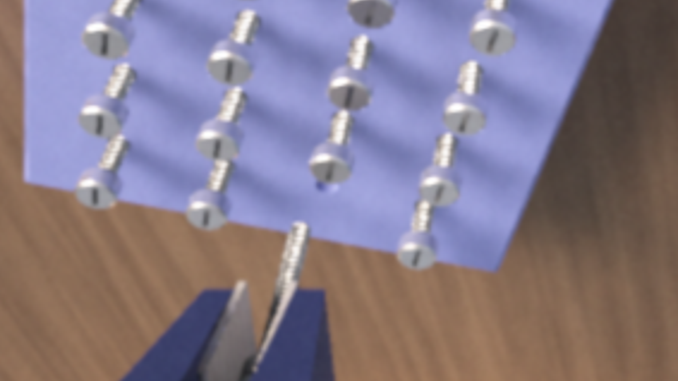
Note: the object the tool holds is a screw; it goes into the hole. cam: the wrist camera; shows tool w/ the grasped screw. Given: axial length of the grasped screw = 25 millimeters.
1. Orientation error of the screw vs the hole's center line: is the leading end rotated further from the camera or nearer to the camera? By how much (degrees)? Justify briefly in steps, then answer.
Leading end at x=301, y=228
10 mm back along its center line: x=286, y=285
If it were straight, that would be at x=285, y=287
The difference has a component of 2.5 px nearer to the camera
At about 4.31 px/mm, that's 2.5 / 4.31 = 0.6 mm
Its rear end leans asin(0.6 / 10) = 3° that way, so its leading end points further from the camera
Answer: further, 3°
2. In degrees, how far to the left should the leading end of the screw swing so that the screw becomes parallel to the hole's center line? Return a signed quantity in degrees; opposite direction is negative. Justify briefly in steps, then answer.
Leading end at x=301, y=228
10 mm back along its center line: x=286, y=285
If it were straight, that would be at x=285, y=287
The difference has a component of 0.5 px to the right
At about 7.47 px/mm, that's 0.5 / 7.47 = 0.1 mm
Its rear end leans asin(0.1 / 10) = 1° that way, so its leading end points to the left
Answer: -1
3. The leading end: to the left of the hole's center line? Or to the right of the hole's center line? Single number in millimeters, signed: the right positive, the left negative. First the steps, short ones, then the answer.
Leading end at x=301, y=228, hole at x=326, y=185
Gap along the axis ≈ 7.4 mm
Pushed straight in, it lands at x=312, y=187
Its miss has a component of 13.5 px to the left
Scale that way ≈ 6.84 px/mm
Offset = 13.5 / 6.84 = 2.0 mm
Answer: -2.0
